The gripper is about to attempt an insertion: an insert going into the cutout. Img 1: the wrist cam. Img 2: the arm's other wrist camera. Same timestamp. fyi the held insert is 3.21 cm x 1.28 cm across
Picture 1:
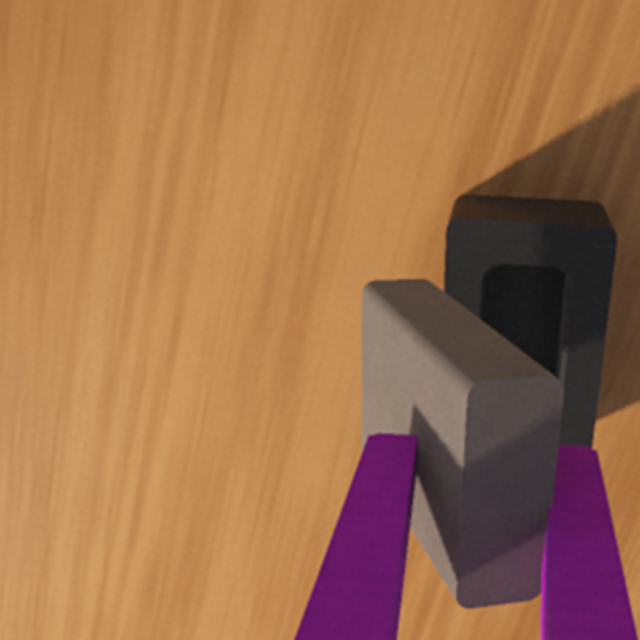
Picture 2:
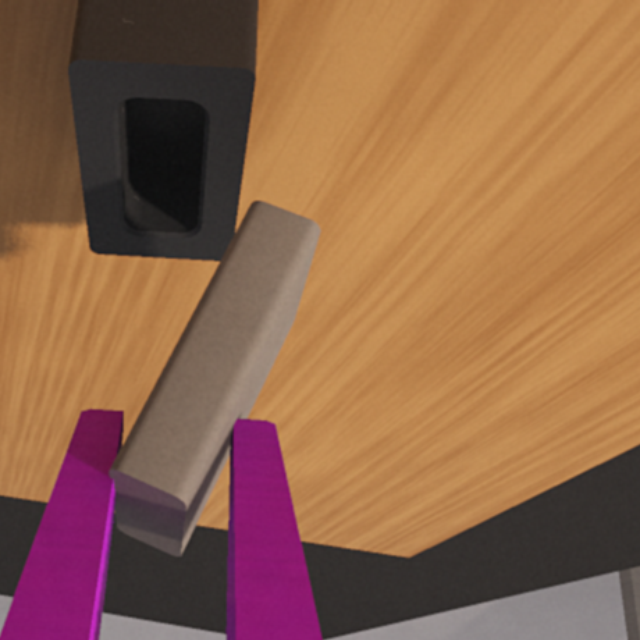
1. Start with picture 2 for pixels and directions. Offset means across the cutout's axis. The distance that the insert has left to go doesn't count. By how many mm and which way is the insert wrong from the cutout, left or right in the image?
22.0 mm right
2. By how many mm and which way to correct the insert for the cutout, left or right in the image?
22.0 mm left
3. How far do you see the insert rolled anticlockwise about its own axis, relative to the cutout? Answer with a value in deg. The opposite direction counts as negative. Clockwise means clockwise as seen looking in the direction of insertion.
0
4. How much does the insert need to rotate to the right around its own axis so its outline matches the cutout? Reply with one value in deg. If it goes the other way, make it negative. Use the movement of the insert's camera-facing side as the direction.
0
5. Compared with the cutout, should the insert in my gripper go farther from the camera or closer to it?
It should go closer to the camera.
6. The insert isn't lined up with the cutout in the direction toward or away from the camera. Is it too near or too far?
Too far
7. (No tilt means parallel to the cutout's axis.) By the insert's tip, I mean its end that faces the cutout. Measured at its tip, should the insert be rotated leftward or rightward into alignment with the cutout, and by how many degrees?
Leftward, 21°
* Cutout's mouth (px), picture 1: (521, 357)
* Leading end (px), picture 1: (397, 372)
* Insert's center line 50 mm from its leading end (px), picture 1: (498, 487)
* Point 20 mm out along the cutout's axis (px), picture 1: (522, 394)
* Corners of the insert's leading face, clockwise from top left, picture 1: (362, 280), (435, 278), (429, 454), (361, 460)
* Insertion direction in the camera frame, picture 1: [0.06, -0.47, 0.88]
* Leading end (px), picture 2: (273, 267)
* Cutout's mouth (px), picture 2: (160, 175)
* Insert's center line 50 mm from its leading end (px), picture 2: (156, 500)
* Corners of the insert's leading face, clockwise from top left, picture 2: (251, 196), (322, 223), (292, 326), (234, 303)
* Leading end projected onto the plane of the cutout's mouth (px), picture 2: (275, 189)
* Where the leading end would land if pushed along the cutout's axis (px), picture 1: (407, 341)
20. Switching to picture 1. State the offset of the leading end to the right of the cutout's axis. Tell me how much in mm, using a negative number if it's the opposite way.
-22.1
